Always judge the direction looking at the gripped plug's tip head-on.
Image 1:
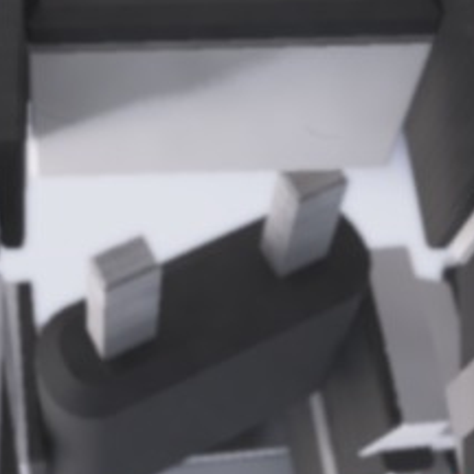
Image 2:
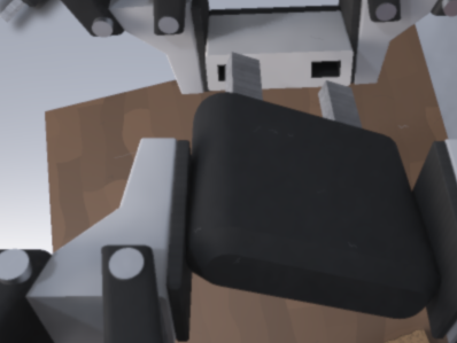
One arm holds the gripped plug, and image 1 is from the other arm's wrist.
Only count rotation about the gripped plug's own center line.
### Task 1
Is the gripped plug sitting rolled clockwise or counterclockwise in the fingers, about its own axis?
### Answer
Counterclockwise
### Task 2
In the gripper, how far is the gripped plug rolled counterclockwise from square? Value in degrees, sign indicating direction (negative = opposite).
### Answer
19.4
